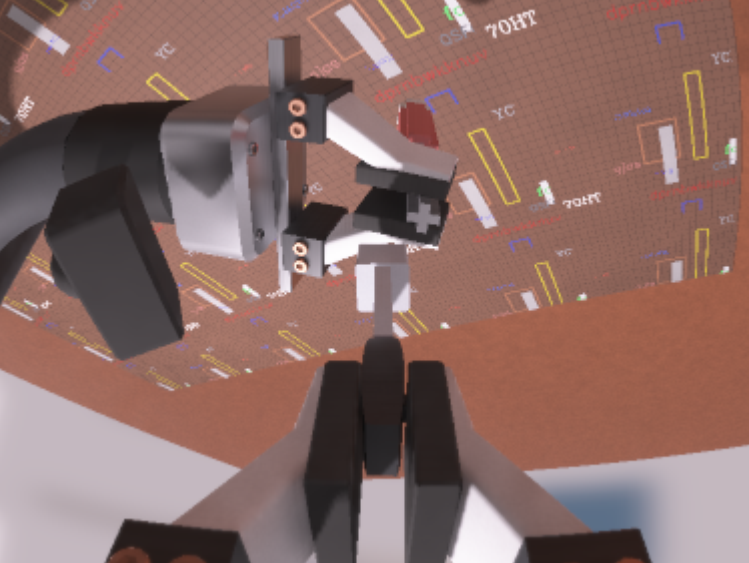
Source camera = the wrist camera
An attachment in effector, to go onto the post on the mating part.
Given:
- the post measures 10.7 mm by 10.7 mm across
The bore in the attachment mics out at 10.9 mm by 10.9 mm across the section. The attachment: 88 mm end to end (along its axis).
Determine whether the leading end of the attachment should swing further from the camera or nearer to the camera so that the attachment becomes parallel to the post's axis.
nearer
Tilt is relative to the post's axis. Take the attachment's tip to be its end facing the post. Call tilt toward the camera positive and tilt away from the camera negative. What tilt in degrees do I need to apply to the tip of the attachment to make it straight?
+11°
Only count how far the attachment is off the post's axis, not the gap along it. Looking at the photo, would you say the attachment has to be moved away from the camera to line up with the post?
No
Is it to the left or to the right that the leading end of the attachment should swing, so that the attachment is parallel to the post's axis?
right
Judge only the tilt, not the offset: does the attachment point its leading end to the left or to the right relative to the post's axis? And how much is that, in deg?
left, 3 deg
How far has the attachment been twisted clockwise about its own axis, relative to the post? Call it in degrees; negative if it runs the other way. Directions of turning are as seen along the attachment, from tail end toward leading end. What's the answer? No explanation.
-7
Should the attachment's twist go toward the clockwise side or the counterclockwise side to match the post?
clockwise
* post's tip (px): [423, 218]
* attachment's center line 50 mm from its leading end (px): [383, 342]
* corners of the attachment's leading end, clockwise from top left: [357, 243], [406, 242], [406, 286], [359, 286]
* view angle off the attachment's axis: 22 deg
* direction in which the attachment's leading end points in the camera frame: [0.11, -0.61, 0.78]
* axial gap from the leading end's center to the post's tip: 2 mm
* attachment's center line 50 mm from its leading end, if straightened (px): [373, 370]
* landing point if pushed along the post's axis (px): [382, 261]
